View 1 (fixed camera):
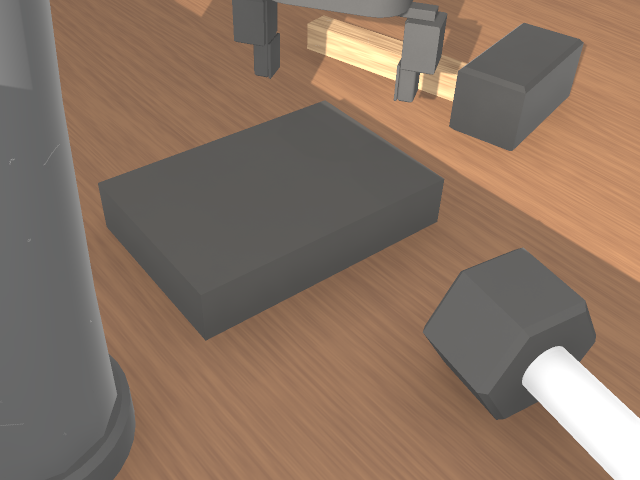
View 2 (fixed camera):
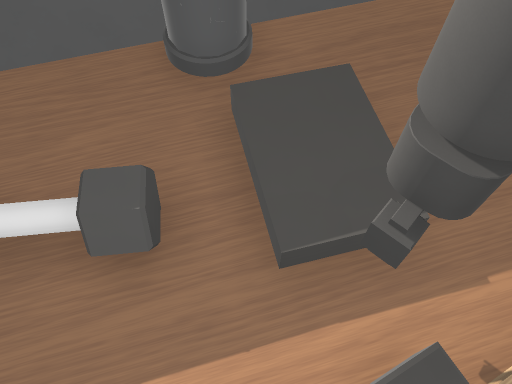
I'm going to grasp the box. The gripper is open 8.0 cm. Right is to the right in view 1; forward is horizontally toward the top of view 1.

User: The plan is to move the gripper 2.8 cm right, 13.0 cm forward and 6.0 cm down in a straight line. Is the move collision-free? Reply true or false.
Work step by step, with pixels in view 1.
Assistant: Path of the gripper's tip: [335, 83] to [363, 74]
Height above the table: 5.1 cm to -0.9 cm
After 10.3 cm, a finger hits the mallet at [434, 67].
Answer: false
